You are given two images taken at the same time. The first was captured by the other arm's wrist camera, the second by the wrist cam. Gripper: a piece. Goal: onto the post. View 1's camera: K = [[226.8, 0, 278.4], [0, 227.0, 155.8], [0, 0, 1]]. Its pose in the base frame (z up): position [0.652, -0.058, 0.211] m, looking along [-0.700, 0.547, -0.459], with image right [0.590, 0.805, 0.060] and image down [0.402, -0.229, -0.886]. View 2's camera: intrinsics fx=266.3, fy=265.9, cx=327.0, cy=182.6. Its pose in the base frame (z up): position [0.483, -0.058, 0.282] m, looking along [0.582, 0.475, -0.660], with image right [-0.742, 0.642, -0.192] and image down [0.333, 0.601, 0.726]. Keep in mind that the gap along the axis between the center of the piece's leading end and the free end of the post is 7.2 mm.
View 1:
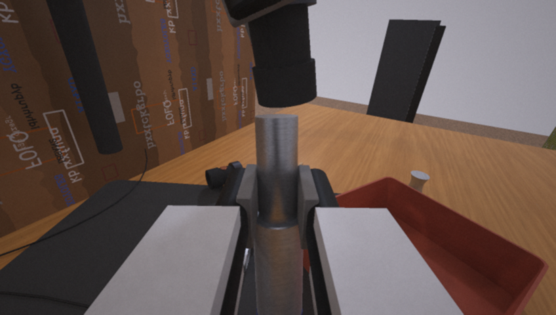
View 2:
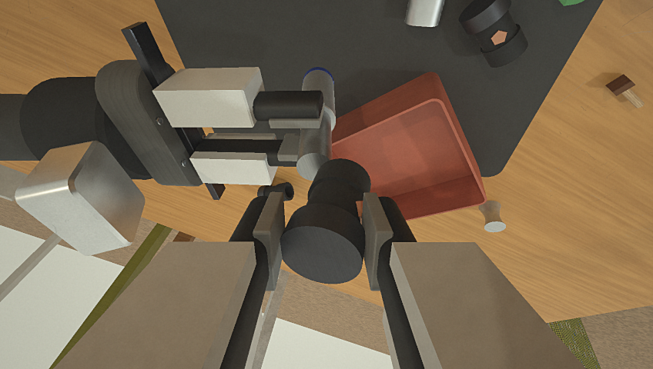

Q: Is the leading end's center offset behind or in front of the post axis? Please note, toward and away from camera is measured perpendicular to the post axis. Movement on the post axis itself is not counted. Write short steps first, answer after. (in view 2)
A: View 2: leading end at (343,182), post at (314,167)
View 1: leading end at (287,98), post at (276,115)
Let g be the gap along the axis, d the offset away from view 2's camera, and s the offset to the right in view 2
s ≈ 15.6 mm
In view 2 it looks 7.2 mm out along the axis: 0.64 g + 0.77 d - 0.06 s = 7.2
In view 1 it looks 8.6 mm out along the axis: 1.0 g - 0.01 d + 0.1 s = 8.6
Solving: g = 7.1 mm, d = 4.7 mm
Answer: Behind
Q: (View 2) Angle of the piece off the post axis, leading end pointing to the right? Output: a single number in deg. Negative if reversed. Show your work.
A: Leading end at (343,182)
50 mm back along its center line: (320,254)
If it were straight, that would be at (349,265)
The difference has a component of 29.2 px to the left
At about 2.48 px/mm, that's 29.2 / 2.48 = 11.8 mm
Its rear end leans asin(11.8 / 50) = 14° that way, so its leading end points to the right
Answer: 14
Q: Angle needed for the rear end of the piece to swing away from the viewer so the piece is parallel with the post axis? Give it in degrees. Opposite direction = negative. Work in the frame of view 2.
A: 6
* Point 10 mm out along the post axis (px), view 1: (276,93)
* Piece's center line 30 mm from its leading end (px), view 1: (279,32)
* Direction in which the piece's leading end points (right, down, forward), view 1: [0.13, 0.87, 0.48]
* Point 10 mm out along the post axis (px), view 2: (313,179)
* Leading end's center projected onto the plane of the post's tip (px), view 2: (342,173)
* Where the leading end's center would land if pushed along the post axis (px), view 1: (287,112)
